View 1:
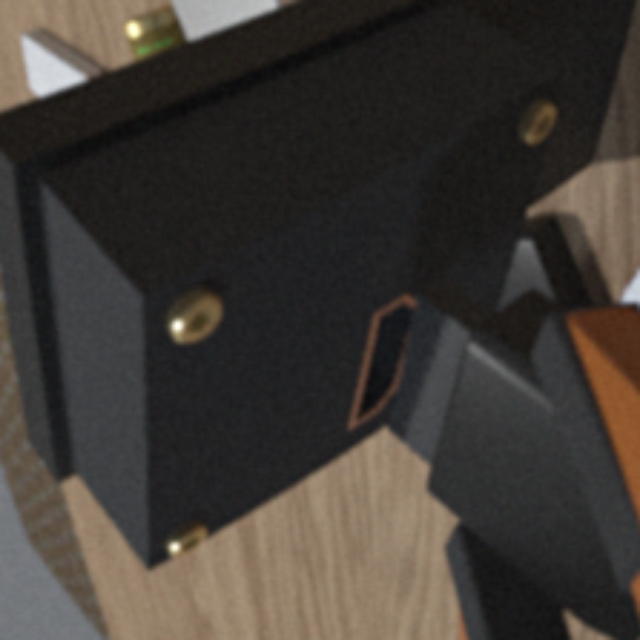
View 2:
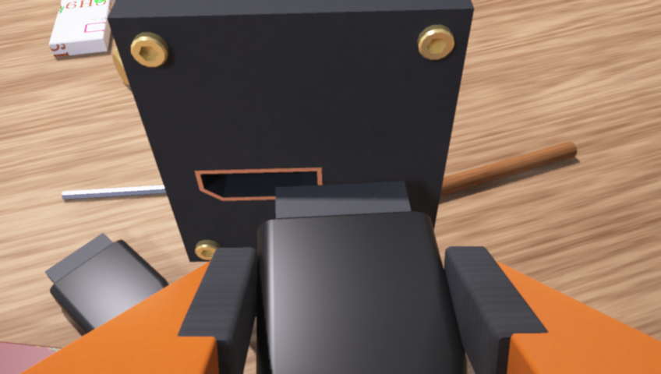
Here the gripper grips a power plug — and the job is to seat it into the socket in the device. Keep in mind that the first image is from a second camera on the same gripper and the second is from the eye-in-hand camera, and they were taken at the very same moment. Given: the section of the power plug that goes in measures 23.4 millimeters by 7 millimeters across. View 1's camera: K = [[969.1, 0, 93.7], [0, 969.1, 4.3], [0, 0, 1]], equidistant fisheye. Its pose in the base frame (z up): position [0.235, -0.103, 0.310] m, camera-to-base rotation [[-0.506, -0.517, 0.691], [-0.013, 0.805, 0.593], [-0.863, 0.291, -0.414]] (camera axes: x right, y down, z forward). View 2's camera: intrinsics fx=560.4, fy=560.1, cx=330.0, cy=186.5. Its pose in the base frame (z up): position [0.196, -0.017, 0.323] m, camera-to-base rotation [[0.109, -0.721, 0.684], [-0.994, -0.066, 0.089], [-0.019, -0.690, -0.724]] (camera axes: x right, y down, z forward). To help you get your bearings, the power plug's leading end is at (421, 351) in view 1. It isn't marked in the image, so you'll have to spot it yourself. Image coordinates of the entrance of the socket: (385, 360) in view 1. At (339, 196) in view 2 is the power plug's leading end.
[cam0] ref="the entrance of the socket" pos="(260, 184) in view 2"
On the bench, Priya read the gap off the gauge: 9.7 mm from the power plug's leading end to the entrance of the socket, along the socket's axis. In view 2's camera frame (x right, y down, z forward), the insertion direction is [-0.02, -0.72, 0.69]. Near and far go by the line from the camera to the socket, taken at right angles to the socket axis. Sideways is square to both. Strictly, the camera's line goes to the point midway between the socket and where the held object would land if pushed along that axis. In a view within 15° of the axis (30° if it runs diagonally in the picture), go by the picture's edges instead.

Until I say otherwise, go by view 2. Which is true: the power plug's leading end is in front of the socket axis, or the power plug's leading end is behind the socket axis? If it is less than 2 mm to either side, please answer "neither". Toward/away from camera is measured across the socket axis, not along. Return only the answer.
in front
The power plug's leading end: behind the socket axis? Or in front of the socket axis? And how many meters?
in front, 0.008 m
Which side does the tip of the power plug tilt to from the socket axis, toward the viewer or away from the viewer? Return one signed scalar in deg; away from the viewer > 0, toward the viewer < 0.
-1
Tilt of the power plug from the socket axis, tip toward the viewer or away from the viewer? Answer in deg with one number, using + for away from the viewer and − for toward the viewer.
-1
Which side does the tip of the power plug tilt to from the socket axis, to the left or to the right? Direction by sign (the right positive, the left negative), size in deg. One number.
-4
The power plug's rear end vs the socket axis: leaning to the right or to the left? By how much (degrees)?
right, 4°
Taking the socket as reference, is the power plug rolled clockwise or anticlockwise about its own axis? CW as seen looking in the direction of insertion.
clockwise
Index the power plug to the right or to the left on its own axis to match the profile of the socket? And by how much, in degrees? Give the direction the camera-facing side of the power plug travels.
left, 2°
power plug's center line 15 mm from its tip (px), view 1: (515, 425)
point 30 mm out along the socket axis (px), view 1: (542, 502)
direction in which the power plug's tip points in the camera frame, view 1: [-0.52, -0.35, 0.78]
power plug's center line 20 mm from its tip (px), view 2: (350, 288)
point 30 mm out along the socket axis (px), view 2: (248, 312)
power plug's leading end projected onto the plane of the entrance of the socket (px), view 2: (338, 159)
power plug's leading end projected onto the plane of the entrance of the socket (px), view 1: (366, 303)
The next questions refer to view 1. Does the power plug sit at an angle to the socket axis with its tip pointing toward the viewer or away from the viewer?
away
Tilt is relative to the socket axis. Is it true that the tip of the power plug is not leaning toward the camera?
Yes
